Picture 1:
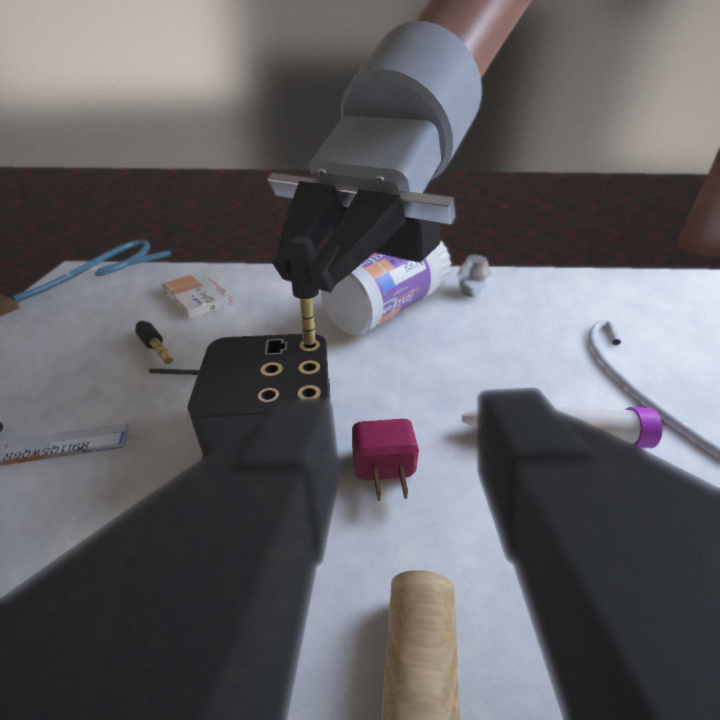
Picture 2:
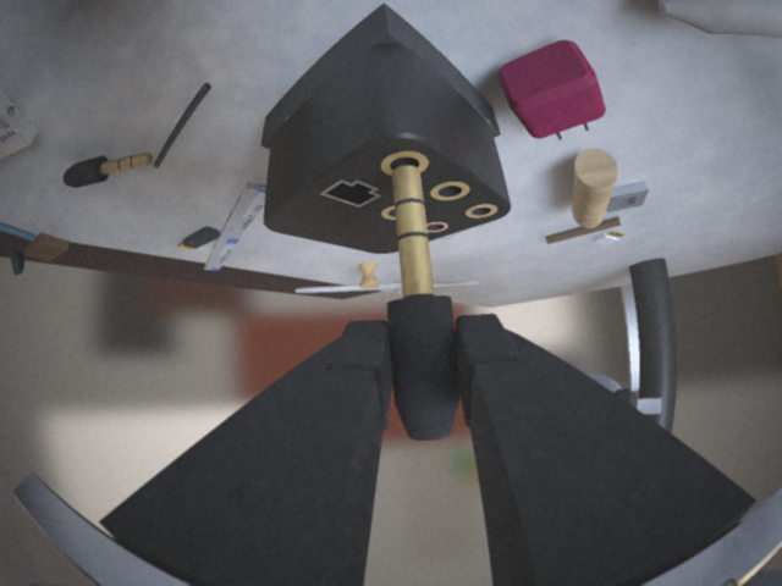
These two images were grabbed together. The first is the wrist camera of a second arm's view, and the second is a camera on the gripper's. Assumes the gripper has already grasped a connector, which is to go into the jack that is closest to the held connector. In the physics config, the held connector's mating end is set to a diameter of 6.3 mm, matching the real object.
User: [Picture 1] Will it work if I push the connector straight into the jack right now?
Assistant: Yes. It's lined up and straight, so slide it straight in.
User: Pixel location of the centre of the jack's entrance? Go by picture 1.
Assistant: [309, 345]
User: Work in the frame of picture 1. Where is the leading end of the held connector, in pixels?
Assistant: [309, 342]
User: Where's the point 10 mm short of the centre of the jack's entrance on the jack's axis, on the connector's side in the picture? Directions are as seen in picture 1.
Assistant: [308, 329]
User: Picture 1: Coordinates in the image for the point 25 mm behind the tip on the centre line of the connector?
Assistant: [306, 301]
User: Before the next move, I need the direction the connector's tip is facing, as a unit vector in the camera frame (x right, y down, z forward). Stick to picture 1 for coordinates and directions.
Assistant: [-0.01, 0.80, 0.60]
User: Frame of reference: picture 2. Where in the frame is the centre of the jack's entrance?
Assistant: [404, 164]
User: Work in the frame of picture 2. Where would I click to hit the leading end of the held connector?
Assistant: [405, 169]
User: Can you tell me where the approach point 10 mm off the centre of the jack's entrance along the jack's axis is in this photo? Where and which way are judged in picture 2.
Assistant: [409, 202]
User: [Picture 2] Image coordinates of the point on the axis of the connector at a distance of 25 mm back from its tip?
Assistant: [416, 276]
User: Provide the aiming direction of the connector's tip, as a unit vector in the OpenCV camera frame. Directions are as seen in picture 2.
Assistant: [-0.08, -0.98, 0.17]
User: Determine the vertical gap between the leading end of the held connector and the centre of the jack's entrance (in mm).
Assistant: 1
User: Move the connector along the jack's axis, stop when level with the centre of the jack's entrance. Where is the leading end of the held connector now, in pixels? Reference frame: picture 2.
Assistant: [404, 164]
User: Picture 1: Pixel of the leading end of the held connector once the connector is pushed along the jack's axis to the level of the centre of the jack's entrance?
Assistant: [309, 344]
